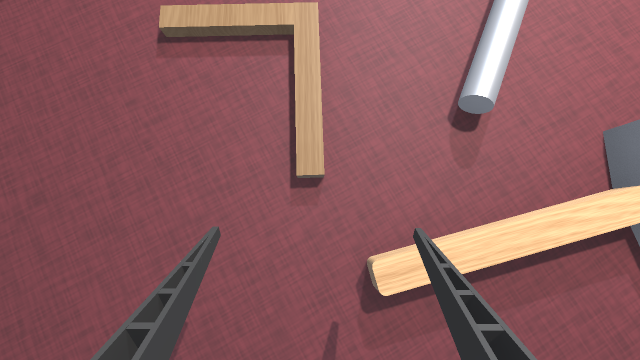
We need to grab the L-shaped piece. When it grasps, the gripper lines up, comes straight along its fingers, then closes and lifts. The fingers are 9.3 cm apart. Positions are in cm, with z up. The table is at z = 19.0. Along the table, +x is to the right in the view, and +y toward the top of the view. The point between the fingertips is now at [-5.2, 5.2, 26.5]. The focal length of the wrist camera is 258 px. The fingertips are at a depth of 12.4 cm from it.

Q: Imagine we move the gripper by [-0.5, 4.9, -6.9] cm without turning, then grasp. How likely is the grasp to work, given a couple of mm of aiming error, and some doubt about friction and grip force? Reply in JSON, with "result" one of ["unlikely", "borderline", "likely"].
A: {"result": "likely"}

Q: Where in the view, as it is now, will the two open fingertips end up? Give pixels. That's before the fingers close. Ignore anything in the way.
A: [250, 164] and [370, 165]

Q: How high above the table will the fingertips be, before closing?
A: 0.6 cm

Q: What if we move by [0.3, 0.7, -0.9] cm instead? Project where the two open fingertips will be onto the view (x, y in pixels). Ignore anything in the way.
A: [233, 217] and [413, 218]

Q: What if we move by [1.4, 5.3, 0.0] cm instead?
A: [254, 126] and [435, 127]
